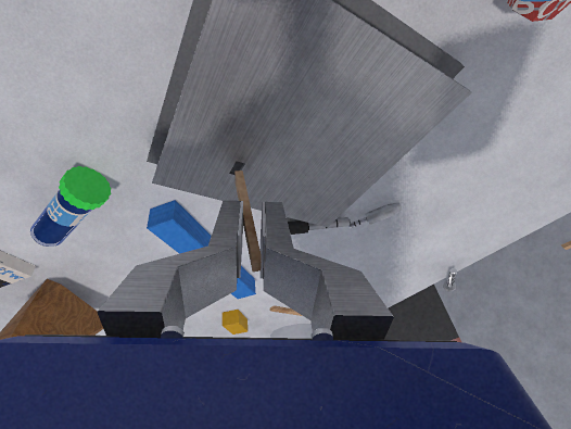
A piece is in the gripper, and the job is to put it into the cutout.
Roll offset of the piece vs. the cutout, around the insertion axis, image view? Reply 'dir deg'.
ccw 24

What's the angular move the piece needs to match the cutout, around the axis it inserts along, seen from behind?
24 degrees clockwise

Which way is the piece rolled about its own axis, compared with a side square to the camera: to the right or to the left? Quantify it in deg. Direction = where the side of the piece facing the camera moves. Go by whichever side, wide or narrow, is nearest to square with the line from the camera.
Right, 8°

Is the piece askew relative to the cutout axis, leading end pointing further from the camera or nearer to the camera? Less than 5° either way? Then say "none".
none

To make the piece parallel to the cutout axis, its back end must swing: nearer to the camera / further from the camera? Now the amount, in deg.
Nearer, 4°

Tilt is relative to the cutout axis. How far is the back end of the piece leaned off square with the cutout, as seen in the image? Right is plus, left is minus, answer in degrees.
6°

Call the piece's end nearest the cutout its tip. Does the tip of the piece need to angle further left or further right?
Further right
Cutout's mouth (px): (237,168)
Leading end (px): (238,176)
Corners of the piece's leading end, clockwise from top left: (234,171), (242,170), (242,181), (235,182)
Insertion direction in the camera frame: [-0.10, -0.78, 0.62]
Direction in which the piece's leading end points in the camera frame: [-0.20, -0.81, 0.56]
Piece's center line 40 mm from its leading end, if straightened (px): (243,252)
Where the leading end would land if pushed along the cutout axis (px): (238,170)
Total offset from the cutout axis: 1 mm
